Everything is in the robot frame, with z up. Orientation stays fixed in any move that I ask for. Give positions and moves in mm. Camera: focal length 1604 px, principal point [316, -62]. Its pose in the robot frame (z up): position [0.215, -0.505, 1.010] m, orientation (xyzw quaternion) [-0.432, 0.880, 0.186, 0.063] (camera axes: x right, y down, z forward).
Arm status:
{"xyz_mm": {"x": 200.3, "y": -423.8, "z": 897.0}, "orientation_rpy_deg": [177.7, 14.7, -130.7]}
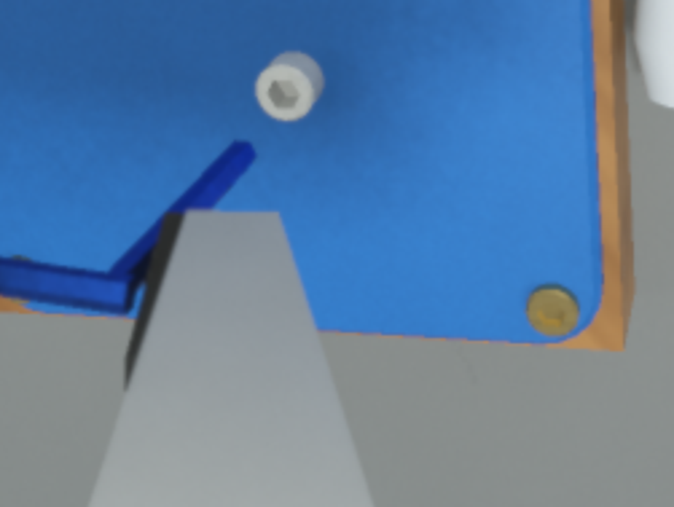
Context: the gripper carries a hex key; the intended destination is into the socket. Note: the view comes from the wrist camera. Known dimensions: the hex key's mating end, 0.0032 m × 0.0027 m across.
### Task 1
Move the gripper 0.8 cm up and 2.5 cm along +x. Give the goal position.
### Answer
{"x": 225.3, "y": -423.8, "z": 905.0}
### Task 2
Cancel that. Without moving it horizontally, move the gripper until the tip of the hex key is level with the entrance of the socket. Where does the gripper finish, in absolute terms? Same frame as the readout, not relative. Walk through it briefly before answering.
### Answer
Now at {"x": 200.3, "y": -423.8, "z": 897.0}
Move by {"x": 0.0, "y": 0.0, "z": -22.1}
x: 200.3 + 0.0 = 200.3
y: -423.8 + 0.0 = -423.8
z: 897.0 - 22.1 = 874.9
Answer: {"x": 200.3, "y": -423.8, "z": 874.9}
